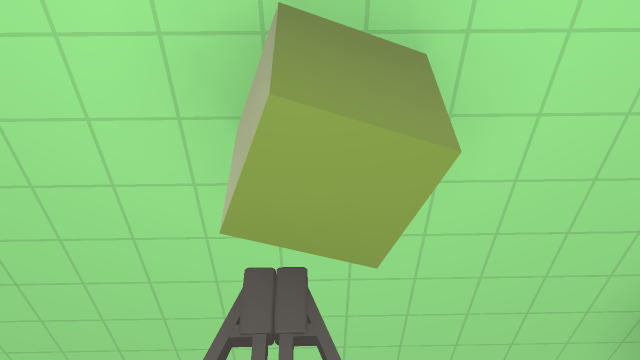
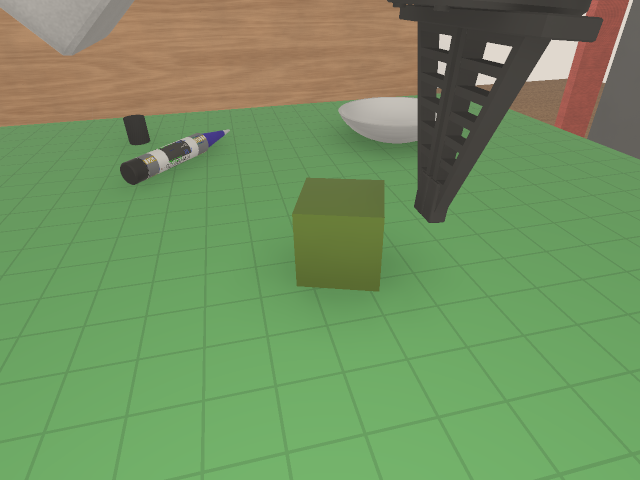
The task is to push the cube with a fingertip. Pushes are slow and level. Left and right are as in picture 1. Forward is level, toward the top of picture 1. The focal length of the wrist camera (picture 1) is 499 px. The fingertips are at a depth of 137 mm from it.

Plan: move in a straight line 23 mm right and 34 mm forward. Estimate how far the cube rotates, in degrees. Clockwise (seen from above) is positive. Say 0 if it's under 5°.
-30

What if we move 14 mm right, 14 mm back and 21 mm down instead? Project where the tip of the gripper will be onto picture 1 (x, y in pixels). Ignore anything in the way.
(326, 247)

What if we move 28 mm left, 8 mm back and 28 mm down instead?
(197, 220)

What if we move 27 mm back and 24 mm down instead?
(284, 267)

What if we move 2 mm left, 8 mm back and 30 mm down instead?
(274, 216)
